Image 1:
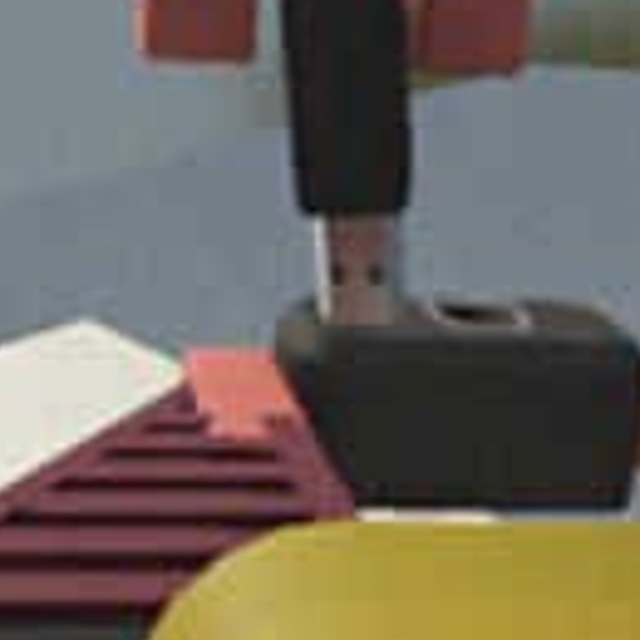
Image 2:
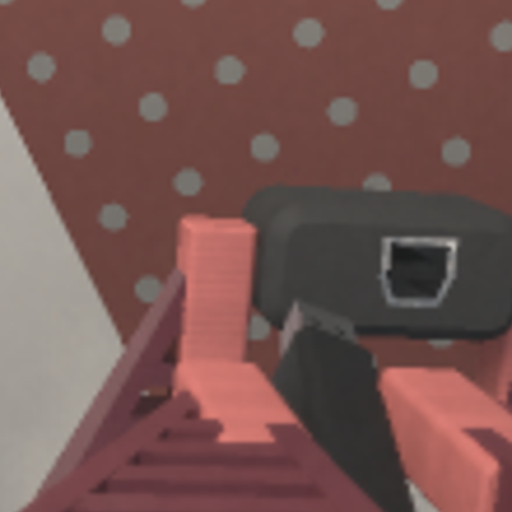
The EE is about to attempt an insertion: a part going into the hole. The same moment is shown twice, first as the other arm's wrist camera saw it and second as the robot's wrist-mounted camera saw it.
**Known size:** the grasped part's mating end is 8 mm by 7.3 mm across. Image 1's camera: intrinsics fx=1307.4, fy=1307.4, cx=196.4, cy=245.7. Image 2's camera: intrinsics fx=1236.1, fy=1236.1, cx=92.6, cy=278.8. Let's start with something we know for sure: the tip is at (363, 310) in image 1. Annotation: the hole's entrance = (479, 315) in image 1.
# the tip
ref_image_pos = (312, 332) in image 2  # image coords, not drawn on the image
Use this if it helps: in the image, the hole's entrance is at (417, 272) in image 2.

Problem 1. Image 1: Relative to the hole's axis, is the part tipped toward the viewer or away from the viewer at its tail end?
toward
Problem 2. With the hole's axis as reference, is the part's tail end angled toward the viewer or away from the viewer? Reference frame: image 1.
toward
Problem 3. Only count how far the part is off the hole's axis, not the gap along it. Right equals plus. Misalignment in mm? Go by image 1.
-11.5 mm
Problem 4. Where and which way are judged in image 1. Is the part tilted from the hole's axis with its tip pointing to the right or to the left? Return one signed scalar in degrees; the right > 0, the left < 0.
7
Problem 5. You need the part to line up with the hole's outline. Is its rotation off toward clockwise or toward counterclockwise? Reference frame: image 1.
It's off toward clockwise.
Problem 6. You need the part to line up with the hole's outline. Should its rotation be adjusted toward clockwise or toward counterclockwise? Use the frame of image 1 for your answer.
It should be adjusted toward counterclockwise.
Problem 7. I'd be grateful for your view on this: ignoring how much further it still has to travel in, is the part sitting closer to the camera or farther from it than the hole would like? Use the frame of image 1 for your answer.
closer
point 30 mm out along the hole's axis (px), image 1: (512, 26)
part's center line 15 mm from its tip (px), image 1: (354, 165)
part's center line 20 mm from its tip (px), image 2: (324, 400)
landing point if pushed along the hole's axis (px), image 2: (306, 327)
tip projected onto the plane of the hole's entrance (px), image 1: (361, 337)
